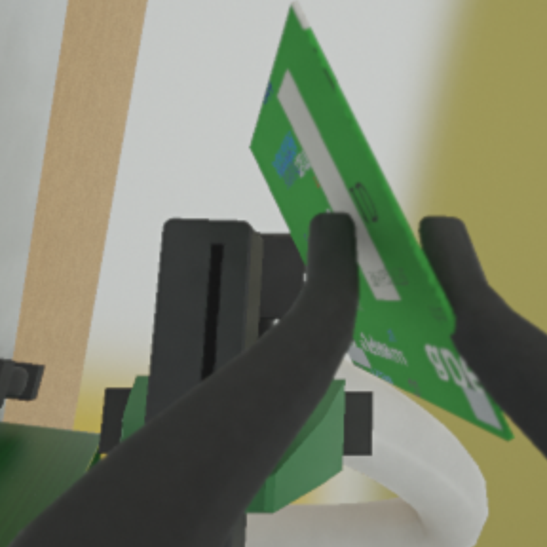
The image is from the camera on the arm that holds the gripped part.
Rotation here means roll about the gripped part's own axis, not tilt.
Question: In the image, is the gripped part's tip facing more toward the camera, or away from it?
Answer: Away

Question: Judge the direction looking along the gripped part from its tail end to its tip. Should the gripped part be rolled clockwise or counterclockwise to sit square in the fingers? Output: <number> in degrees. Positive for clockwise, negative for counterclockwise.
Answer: +29
